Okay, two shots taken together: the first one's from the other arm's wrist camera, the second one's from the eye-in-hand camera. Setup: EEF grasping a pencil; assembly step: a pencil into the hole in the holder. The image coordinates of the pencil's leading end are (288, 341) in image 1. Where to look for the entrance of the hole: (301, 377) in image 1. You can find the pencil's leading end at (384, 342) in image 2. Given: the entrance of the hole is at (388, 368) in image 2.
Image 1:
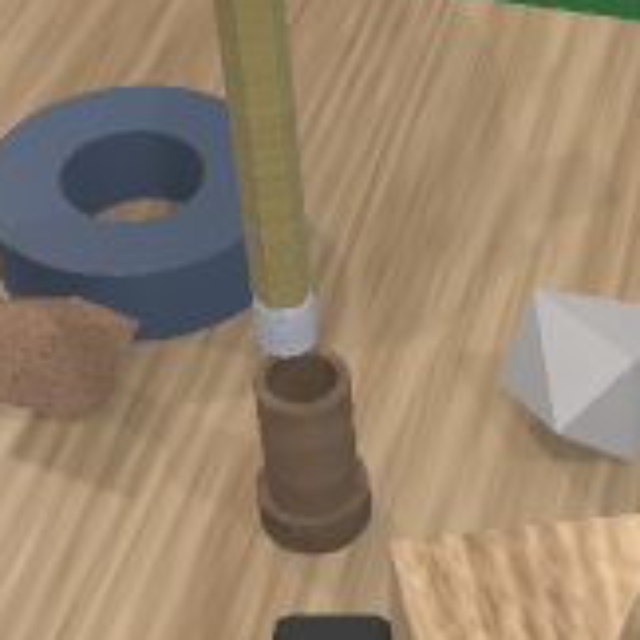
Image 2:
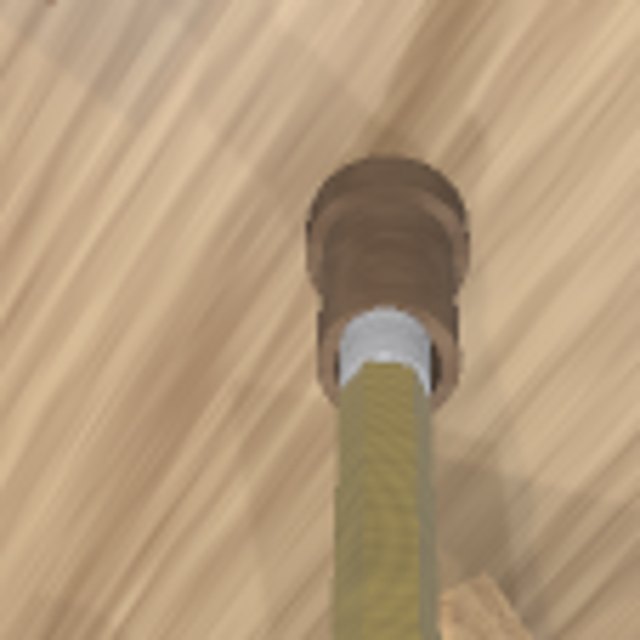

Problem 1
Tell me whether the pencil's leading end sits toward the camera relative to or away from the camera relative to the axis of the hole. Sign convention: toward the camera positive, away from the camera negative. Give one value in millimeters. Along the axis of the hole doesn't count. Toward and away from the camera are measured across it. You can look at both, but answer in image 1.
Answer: -5
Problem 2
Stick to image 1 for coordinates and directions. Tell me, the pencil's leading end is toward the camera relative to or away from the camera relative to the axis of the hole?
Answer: Away
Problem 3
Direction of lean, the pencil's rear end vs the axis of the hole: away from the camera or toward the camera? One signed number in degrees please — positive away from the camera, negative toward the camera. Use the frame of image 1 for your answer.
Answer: 0
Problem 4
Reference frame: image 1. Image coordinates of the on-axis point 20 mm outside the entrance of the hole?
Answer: (291, 284)
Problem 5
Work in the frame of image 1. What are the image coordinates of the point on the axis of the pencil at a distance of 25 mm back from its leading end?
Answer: (274, 220)
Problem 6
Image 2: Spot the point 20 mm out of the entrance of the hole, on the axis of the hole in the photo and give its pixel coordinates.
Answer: (389, 471)
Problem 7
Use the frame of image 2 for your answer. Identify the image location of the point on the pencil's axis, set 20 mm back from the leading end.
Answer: (385, 446)
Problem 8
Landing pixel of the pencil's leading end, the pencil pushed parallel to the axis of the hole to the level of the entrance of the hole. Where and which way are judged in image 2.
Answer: (384, 325)
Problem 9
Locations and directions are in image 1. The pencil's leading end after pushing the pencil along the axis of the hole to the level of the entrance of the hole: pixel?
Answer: (289, 356)
